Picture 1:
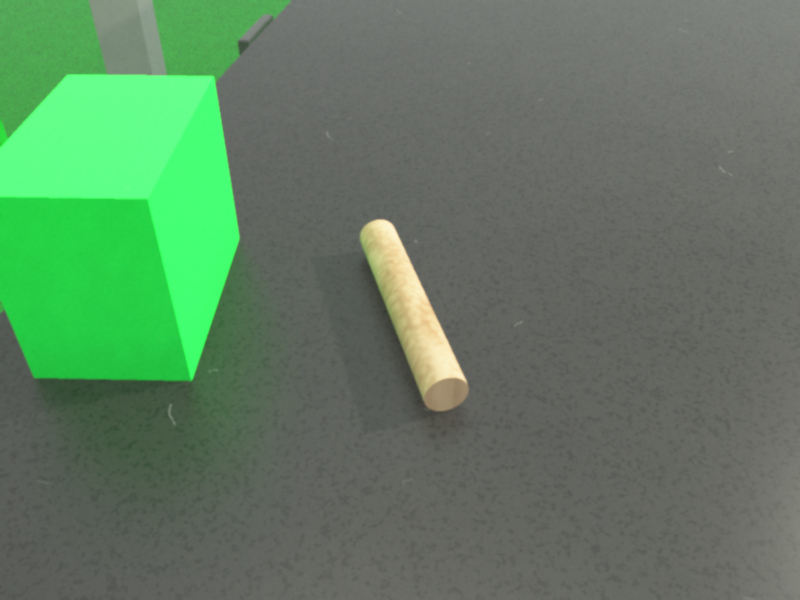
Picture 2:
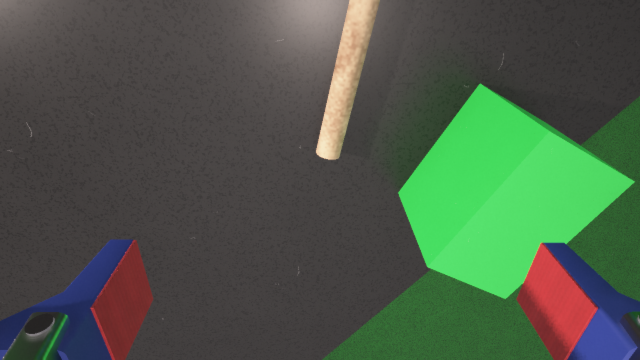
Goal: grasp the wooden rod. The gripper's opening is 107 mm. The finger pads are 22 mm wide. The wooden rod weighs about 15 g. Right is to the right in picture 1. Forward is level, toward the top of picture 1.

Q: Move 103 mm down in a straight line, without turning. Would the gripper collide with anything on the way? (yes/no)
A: no
